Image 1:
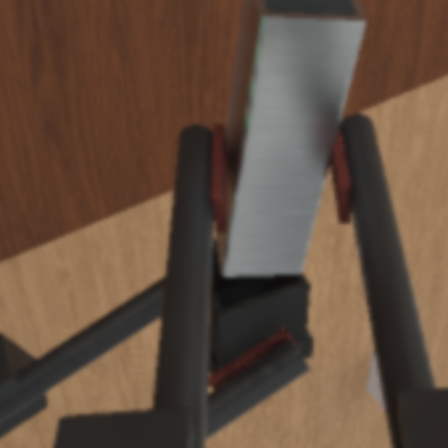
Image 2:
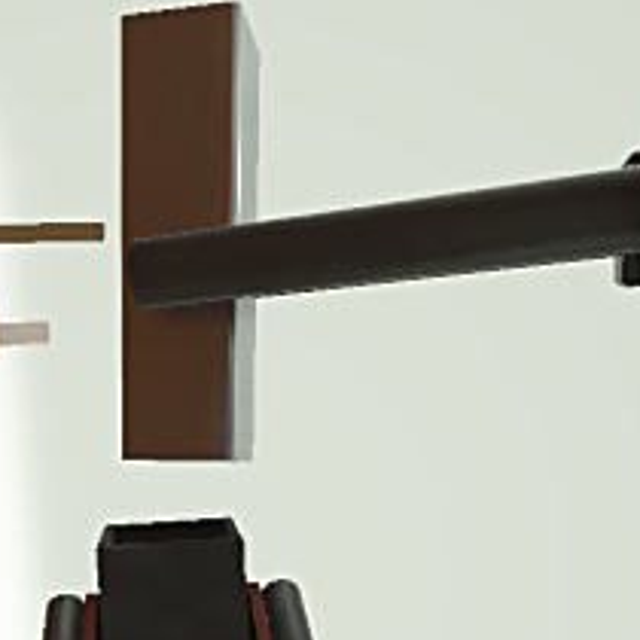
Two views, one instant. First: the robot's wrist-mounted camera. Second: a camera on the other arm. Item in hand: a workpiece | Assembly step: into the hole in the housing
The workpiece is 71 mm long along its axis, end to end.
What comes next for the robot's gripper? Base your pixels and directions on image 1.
Tilt the workpiece's tail end 7° left, pivoting on its tip. Twist it 16° counterclockwise, as seen from its tail end. Shift the workpiece 2.8 mm left and 3.8 mm farther from the camera. Then slide it straight in.
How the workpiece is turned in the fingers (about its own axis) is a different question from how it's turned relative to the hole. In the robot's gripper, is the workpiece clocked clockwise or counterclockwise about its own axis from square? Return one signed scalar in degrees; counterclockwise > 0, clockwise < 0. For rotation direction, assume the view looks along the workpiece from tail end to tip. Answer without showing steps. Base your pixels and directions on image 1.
6
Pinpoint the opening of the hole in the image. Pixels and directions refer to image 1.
(246, 265)
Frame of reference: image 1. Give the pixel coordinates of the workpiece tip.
(257, 243)
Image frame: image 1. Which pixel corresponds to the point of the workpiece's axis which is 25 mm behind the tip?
(271, 168)
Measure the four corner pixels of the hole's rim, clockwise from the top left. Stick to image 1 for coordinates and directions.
(193, 249), (266, 226), (301, 281), (223, 308)
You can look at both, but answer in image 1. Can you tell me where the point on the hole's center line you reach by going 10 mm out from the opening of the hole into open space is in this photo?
(246, 238)
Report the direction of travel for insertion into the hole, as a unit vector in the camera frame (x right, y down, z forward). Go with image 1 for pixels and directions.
[-0.03, 0.78, 0.62]
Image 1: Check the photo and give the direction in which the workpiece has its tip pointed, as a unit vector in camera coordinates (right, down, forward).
[-0.15, 0.76, 0.63]
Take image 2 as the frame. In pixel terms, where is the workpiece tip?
(189, 460)
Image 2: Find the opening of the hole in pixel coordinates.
(168, 531)
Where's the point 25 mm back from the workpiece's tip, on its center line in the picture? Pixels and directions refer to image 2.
(191, 316)
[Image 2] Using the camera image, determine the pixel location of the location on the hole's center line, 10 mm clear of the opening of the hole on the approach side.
(165, 475)
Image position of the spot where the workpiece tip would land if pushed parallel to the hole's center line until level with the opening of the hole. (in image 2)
(193, 528)
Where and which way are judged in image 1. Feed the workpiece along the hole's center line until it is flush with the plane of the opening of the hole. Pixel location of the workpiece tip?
(256, 276)
